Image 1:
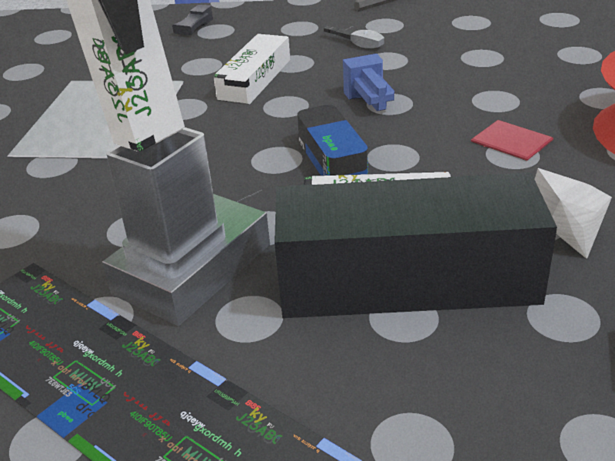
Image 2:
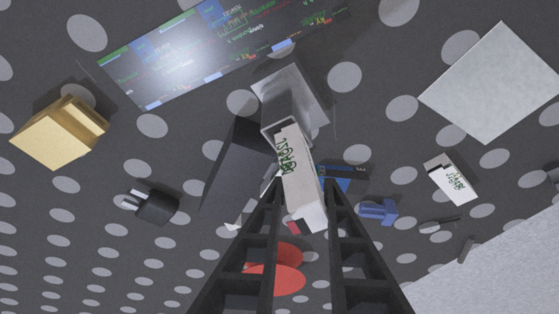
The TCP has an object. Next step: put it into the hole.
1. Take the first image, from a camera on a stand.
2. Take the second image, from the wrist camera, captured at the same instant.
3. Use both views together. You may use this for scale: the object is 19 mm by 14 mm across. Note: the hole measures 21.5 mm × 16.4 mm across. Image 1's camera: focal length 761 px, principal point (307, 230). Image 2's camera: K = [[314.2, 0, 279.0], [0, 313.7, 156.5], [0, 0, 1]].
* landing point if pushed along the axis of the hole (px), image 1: (150, 141)

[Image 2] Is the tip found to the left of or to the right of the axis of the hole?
right

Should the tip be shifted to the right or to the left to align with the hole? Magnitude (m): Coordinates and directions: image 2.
left, 0.002 m
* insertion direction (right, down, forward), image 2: [0.00, -0.68, 0.74]
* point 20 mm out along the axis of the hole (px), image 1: (144, 87)
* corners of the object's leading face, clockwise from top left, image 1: (117, 144), (159, 123), (181, 129), (139, 152)
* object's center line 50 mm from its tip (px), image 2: (307, 204)
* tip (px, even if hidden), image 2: (291, 139)
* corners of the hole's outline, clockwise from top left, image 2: (265, 131), (290, 119), (308, 145), (284, 155)

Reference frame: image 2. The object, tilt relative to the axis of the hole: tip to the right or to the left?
left

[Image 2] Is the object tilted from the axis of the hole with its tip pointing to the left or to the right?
left
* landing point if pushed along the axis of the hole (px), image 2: (291, 137)
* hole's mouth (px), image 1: (155, 143)
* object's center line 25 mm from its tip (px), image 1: (127, 64)

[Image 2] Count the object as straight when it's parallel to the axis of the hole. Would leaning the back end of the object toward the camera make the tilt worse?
Yes

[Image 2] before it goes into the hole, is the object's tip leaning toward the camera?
no
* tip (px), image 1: (149, 137)

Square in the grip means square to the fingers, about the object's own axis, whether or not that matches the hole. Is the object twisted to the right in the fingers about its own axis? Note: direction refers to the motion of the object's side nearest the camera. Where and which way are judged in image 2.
no
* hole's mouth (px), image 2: (287, 138)

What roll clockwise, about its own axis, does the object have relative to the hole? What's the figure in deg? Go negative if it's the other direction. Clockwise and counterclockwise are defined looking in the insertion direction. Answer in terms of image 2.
8

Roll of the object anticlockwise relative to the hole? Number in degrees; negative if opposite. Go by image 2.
-8
